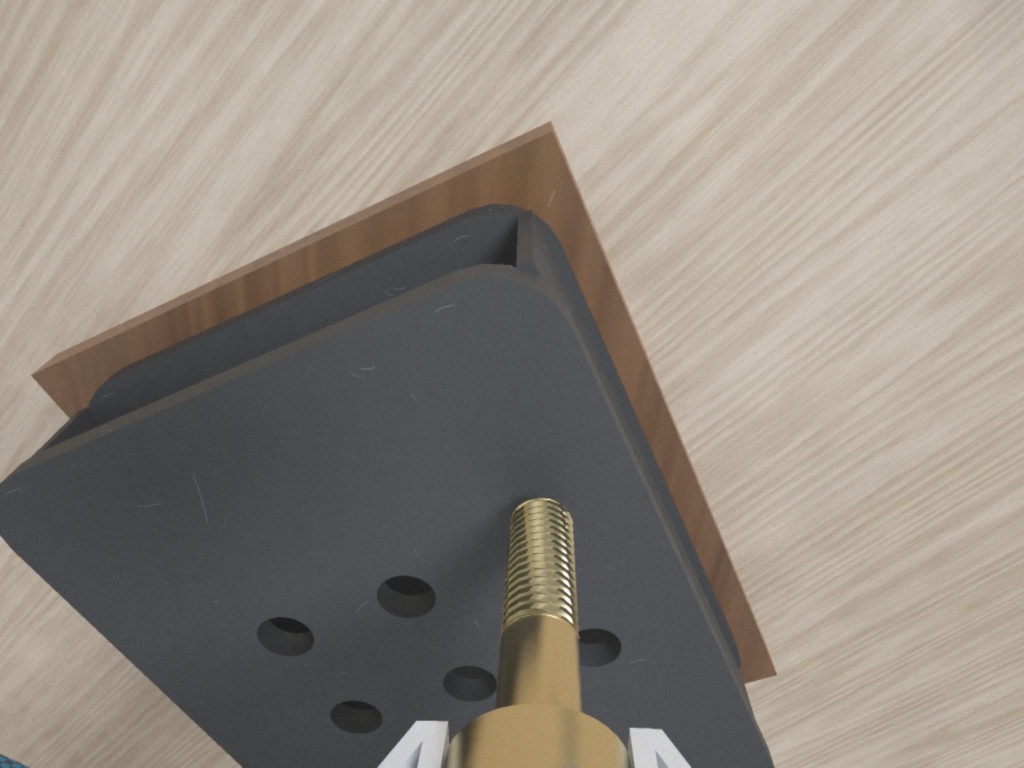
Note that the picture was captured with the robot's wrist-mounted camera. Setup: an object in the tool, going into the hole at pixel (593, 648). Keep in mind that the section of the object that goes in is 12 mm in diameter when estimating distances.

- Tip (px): [541, 522]
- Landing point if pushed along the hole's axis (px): [541, 506]
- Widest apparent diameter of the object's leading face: 61 px
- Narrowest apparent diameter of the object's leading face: 51 px
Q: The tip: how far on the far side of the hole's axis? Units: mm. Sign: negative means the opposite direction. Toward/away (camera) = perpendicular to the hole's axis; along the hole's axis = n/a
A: -41
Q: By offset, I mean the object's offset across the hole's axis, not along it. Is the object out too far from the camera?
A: No
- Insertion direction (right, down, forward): [0.02, -0.50, 0.87]
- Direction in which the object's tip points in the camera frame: [0.04, -0.42, 0.91]
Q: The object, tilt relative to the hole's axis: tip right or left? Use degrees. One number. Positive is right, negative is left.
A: 1
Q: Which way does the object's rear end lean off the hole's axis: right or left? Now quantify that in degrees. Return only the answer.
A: Left, 1°
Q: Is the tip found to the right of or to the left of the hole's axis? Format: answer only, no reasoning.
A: Left
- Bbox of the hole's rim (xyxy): [564, 628, 621, 667]
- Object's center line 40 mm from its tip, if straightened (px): [546, 713]
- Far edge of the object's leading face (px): [543, 547]
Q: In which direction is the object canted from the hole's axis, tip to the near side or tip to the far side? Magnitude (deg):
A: Far side, 5°
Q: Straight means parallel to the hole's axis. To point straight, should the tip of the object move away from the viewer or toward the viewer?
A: toward
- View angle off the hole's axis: 50°
